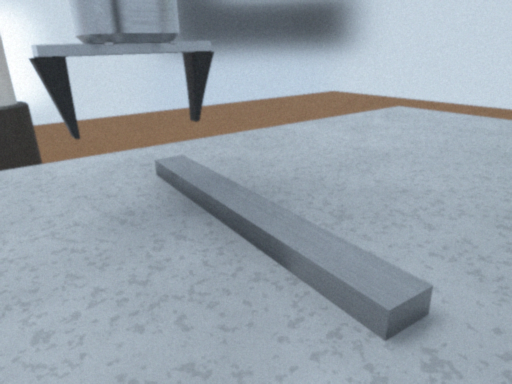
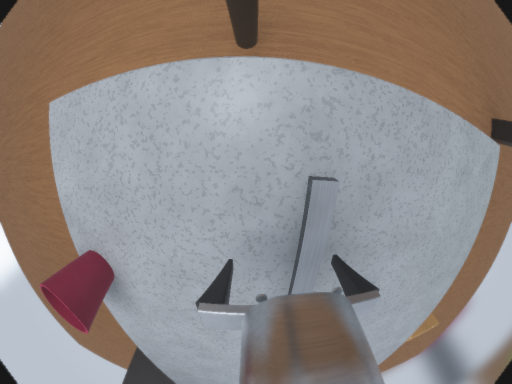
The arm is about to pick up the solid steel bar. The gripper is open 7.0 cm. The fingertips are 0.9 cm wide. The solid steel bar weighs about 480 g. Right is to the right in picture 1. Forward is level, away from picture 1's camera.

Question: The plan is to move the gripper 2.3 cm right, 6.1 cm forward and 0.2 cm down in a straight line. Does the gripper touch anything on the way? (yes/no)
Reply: no
